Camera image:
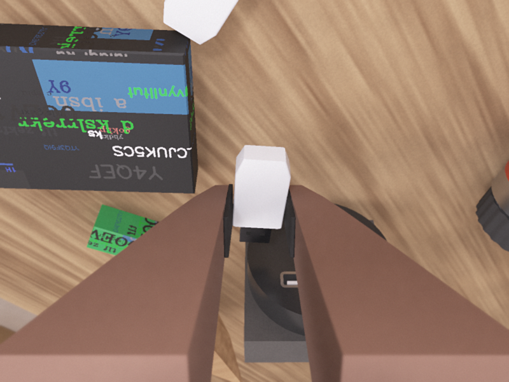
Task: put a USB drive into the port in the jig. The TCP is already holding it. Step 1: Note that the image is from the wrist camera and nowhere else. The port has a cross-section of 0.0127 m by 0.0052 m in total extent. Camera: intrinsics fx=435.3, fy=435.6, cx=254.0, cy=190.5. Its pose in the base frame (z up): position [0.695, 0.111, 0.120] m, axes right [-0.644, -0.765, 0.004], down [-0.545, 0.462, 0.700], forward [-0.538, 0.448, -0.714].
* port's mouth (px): (299, 279)
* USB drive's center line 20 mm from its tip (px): (258, 203)
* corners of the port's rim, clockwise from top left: (283, 274), (314, 274), (315, 285), (283, 285)
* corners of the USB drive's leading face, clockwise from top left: (239, 233), (269, 234), (269, 243), (239, 242)
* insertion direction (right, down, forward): [0.00, 0.71, 0.70]
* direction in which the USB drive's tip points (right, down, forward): [-0.08, 0.71, 0.69]
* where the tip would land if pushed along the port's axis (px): (254, 256)
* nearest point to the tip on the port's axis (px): (301, 262)

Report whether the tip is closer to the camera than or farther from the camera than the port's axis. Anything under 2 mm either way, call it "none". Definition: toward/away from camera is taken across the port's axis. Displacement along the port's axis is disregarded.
farther

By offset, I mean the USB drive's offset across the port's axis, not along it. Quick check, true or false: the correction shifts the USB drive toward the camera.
True

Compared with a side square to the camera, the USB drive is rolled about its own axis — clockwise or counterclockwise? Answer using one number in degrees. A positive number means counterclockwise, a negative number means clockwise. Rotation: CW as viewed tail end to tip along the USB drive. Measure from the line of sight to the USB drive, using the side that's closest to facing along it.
+5

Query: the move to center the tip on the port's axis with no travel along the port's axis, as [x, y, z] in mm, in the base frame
[-11.5, -13.7, 11.7]

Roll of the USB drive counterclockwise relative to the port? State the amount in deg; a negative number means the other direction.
0

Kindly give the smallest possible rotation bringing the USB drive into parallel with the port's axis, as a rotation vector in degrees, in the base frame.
[0, 0, 5]

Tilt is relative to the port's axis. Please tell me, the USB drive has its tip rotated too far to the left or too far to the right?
Too far to the left.

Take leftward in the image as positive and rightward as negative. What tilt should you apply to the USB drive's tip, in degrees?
-4°

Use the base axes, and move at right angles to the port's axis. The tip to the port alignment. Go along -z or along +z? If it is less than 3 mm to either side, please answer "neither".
+z

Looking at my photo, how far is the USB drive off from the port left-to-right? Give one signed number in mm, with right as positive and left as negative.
-19 mm
